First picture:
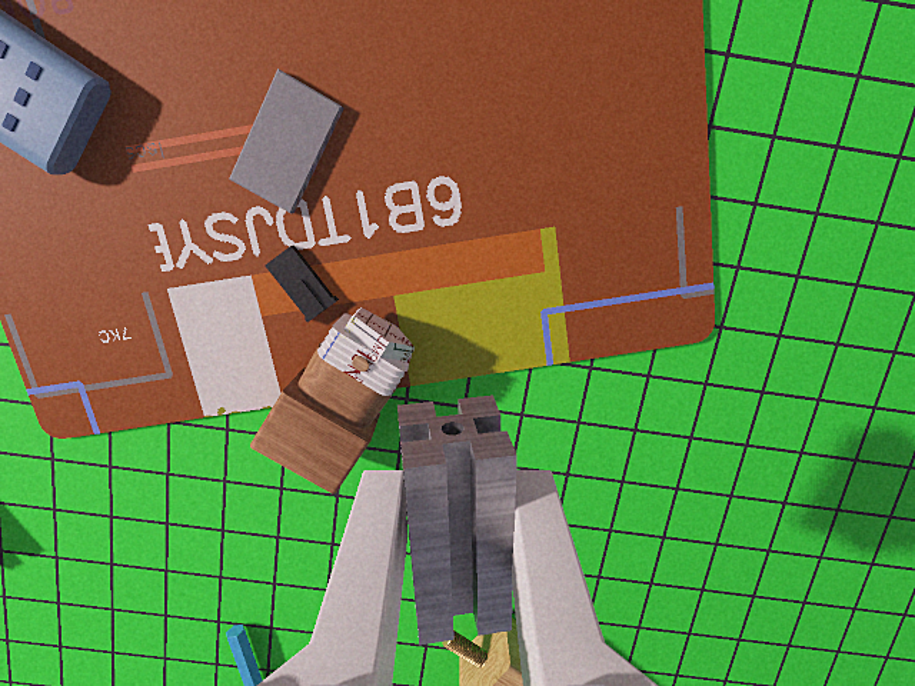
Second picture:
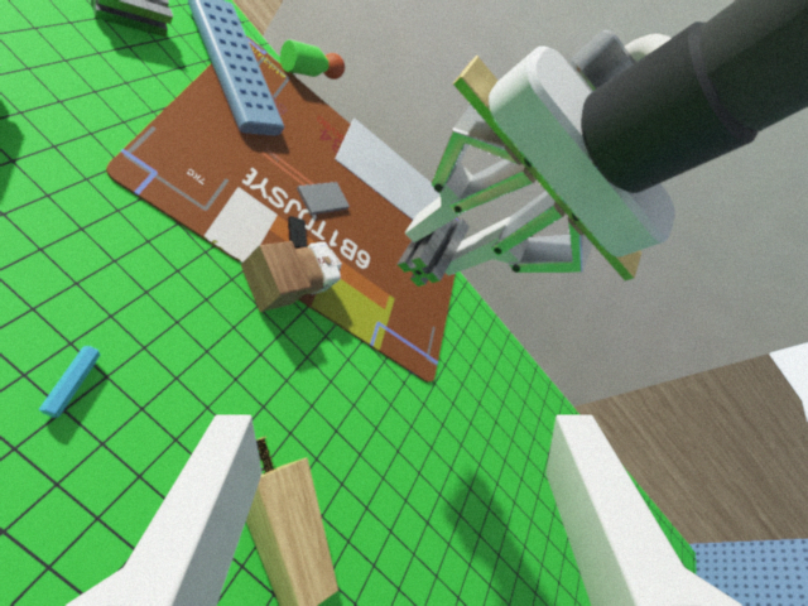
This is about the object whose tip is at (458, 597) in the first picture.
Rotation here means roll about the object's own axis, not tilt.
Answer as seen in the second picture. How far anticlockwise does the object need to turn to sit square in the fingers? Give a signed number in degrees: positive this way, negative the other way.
9
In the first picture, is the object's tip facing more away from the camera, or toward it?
away
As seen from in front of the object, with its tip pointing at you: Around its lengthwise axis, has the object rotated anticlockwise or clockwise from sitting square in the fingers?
clockwise
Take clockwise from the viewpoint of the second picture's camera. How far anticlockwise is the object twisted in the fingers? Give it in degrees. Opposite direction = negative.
-9
